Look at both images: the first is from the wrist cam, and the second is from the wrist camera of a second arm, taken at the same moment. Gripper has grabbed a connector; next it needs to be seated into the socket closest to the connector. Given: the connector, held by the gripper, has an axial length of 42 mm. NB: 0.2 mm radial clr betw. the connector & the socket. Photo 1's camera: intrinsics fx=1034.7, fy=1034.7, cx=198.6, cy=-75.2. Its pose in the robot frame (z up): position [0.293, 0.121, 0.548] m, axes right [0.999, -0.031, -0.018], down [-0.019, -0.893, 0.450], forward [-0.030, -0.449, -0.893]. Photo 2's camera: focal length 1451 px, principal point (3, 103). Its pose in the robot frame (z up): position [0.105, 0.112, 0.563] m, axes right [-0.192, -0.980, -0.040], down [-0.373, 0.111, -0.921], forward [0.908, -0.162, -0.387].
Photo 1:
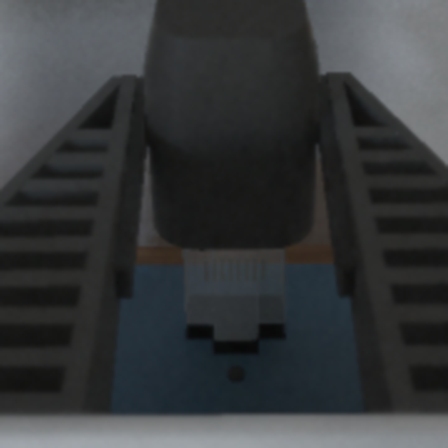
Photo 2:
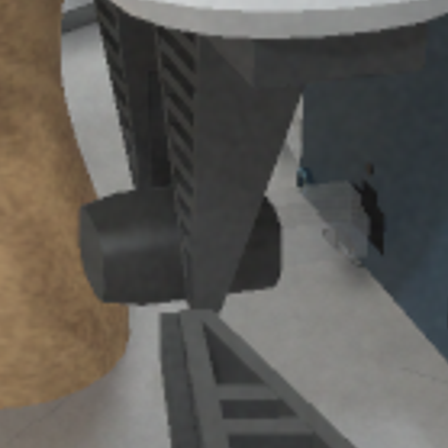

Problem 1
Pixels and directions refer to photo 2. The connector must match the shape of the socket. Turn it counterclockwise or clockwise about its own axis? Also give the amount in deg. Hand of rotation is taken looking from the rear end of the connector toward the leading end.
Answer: 0.0°
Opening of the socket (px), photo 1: (235, 316)
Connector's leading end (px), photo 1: (235, 304)
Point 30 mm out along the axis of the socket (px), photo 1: (232, 118)
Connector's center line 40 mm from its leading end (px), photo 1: (230, 24)
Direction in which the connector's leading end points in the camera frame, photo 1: [0.03, 0.89, 0.45]
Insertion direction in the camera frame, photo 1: [0.03, 0.89, 0.45]
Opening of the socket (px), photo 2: (367, 217)
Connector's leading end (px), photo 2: (354, 219)
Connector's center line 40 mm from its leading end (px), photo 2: (104, 251)
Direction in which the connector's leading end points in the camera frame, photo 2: [0.98, -0.11, 0.16]
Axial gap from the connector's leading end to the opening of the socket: 2.3 mm
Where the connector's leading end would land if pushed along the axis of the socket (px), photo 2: (367, 217)
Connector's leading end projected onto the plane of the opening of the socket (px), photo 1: (235, 317)
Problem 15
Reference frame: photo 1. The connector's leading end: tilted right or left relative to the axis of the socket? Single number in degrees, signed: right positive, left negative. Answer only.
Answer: +0.1
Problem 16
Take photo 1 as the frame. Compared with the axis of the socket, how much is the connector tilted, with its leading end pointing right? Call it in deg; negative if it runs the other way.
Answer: +0.1
